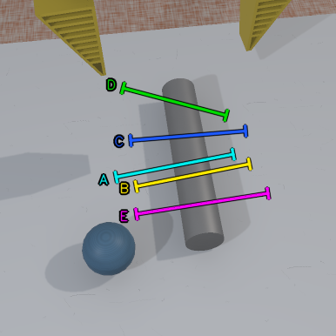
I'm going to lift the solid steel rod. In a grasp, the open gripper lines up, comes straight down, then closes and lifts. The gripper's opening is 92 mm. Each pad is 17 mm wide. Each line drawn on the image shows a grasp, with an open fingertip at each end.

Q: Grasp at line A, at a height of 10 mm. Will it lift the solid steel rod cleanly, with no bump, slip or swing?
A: Yes
